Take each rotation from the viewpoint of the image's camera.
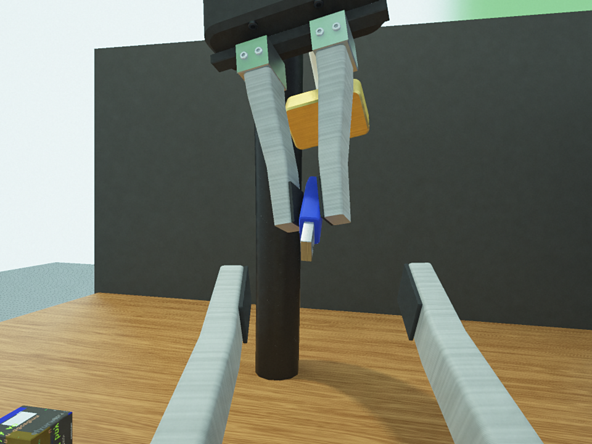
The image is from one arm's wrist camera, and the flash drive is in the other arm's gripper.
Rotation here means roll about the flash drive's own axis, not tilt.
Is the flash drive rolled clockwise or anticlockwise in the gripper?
clockwise

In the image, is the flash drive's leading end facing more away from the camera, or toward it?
toward
